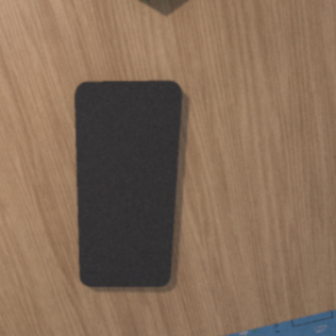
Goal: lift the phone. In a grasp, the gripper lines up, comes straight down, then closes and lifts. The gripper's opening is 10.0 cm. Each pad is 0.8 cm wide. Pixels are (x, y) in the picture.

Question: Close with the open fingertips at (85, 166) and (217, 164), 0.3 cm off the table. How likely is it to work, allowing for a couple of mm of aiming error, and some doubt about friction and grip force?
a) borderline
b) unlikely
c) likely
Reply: b
